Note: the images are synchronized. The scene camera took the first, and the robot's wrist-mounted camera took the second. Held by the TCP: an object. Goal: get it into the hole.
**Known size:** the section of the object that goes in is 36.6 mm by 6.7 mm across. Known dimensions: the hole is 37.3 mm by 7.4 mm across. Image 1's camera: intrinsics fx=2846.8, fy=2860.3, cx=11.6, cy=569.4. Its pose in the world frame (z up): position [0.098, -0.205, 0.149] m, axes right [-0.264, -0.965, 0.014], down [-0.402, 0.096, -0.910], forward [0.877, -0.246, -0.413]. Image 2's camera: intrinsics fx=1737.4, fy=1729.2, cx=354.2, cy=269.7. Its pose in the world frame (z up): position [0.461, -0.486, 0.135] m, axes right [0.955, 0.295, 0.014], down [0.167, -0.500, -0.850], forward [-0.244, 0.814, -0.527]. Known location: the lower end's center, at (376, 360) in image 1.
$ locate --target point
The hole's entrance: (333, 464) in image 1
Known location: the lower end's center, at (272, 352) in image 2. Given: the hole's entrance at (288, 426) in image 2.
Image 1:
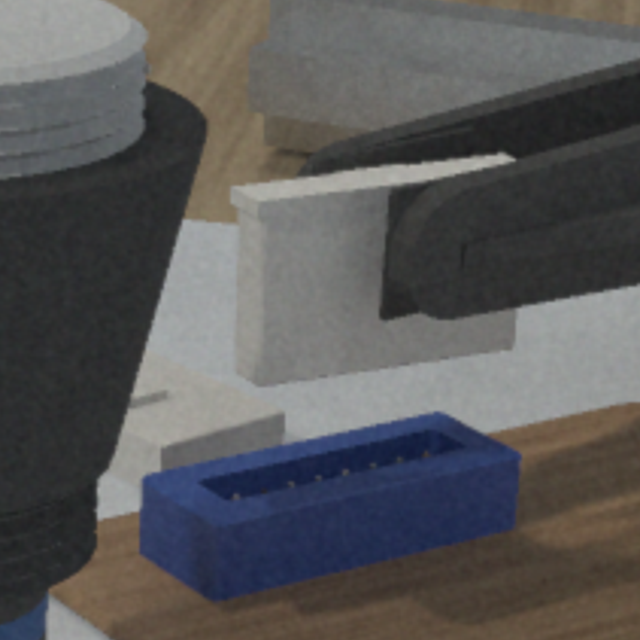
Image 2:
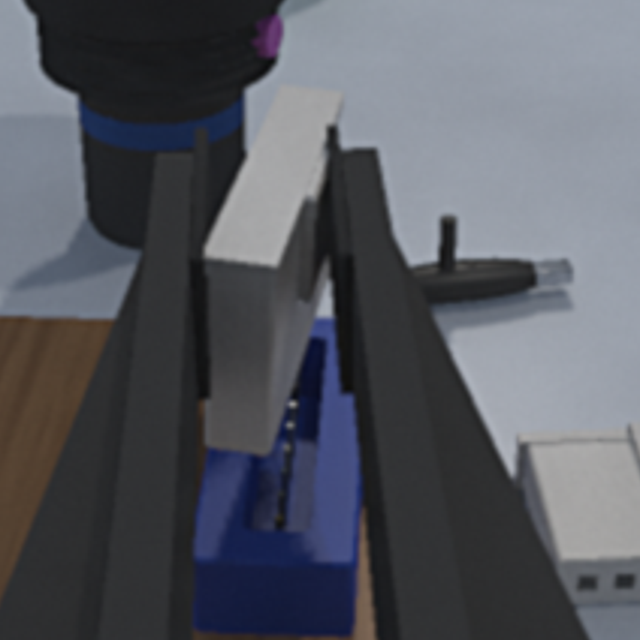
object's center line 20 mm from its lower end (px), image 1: (383, 203)
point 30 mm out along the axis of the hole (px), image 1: (349, 234)
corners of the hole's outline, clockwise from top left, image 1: (194, 481), (433, 428), (469, 447), (227, 501)
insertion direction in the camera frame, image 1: [-0.01, 0.91, 0.41]
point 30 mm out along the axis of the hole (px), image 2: (286, 201)
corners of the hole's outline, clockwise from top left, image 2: (269, 335), (328, 337), (310, 532), (241, 529)
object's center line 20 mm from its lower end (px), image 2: (278, 194)
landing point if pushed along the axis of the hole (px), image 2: (274, 449)
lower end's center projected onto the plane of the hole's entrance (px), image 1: (368, 460)

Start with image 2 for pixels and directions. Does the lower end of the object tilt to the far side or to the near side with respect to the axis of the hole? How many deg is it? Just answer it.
0°

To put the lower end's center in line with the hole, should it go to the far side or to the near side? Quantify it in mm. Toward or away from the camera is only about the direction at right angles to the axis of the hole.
far side, 4.4 mm

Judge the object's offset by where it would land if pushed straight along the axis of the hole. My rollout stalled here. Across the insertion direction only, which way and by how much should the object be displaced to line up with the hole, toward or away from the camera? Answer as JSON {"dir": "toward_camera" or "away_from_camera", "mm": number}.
{"dir": "away_from_camera", "mm": 4.4}

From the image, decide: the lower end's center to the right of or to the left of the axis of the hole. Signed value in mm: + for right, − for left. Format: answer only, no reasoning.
-1.6

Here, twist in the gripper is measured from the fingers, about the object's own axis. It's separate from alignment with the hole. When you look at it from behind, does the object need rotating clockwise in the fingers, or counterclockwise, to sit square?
counterclockwise

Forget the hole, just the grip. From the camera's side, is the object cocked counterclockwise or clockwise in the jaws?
clockwise

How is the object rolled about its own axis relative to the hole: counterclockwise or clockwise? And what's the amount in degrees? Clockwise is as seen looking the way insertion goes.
clockwise, 7°

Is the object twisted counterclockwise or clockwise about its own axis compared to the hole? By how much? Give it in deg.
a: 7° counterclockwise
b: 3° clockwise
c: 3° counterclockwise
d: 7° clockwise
d

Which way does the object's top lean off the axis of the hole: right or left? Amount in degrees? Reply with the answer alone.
right, 2°
